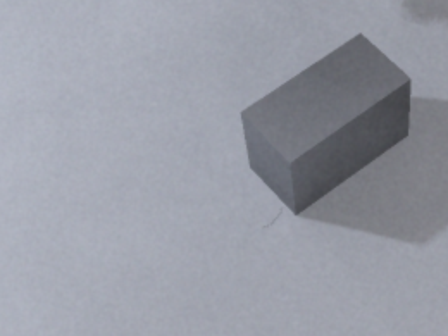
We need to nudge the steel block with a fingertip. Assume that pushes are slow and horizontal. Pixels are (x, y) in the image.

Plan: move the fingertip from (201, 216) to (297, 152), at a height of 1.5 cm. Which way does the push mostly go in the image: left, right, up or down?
right

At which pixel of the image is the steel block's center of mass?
(328, 124)

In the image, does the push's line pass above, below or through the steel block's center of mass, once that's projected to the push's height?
Through it

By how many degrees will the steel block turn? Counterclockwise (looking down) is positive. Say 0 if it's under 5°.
0
